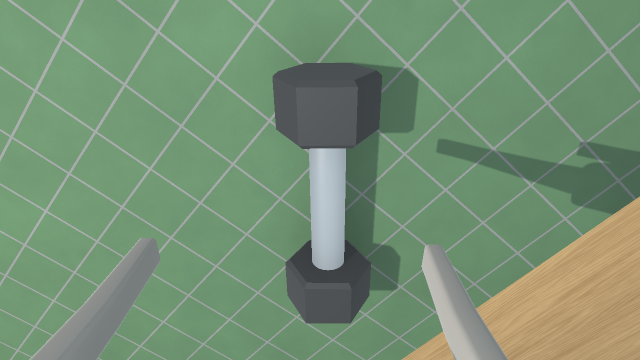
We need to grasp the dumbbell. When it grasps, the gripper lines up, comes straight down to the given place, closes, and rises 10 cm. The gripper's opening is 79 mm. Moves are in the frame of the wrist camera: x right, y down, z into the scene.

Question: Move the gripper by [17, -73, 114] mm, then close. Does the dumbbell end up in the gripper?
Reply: No

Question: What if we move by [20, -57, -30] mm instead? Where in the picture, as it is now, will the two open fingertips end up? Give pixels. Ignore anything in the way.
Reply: [192, 19] and [552, 24]
